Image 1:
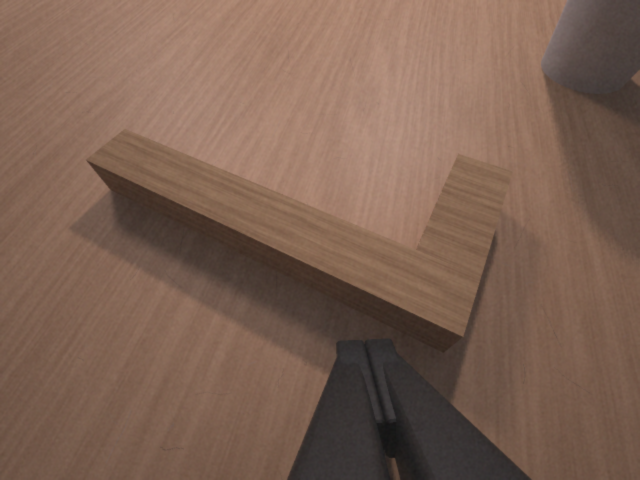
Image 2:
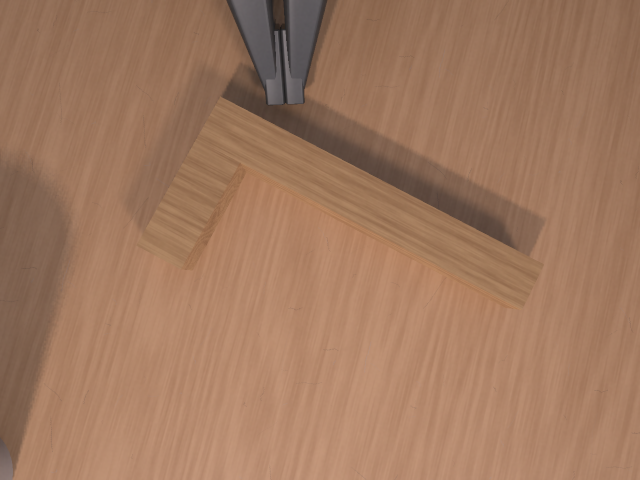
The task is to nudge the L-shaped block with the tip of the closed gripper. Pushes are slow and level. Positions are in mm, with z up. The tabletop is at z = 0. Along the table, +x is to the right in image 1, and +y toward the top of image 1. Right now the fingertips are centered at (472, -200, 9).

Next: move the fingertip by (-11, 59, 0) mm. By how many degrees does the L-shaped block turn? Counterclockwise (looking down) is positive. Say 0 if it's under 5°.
21
